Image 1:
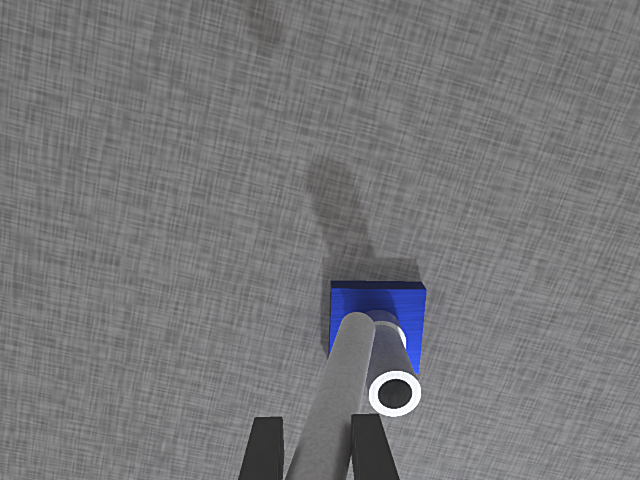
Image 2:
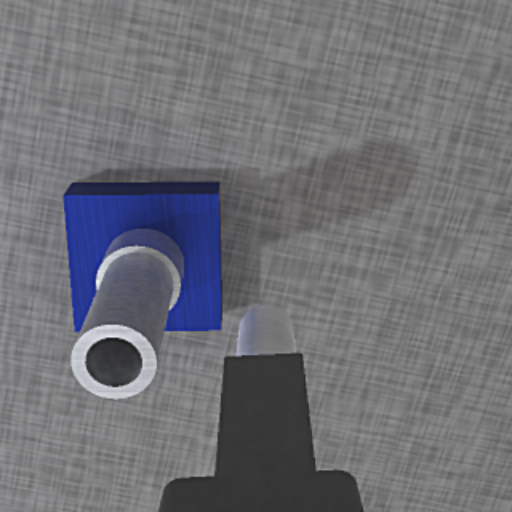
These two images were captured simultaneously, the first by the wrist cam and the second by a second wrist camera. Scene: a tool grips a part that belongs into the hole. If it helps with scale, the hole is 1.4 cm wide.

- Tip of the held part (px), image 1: (357,328)
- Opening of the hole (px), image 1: (395,394)
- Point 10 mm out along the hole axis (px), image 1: (399,410)
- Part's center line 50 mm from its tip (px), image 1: (331,425)
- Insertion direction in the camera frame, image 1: [-0.02, -0.28, 0.96]
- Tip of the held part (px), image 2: (266,331)
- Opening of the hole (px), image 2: (113,362)
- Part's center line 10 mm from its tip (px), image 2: (266,348)
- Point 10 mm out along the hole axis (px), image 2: (105,387)
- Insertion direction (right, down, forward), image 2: [-0.02, -0.28, 0.96]
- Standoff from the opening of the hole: 16 mm
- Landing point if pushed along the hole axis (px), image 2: (265,294)
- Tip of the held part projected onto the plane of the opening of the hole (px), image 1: (353,307)
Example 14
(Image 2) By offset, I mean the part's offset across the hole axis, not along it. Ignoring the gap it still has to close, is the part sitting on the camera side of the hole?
Yes
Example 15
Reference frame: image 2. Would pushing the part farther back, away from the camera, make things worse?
No
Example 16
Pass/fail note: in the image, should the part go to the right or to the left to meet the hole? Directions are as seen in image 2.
To the left
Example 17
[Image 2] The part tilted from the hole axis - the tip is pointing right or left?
Right
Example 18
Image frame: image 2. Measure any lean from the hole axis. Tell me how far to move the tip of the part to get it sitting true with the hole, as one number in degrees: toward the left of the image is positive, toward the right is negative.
2.9°
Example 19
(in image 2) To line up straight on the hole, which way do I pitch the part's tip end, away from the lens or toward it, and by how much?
Toward the lens, 12.8°
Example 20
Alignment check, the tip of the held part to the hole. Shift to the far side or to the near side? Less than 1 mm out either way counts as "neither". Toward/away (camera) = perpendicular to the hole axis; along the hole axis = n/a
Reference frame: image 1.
Far side
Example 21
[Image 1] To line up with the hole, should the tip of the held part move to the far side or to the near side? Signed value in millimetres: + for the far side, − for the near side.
41
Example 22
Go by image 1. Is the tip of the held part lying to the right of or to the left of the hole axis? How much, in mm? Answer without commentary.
Left, 7 mm
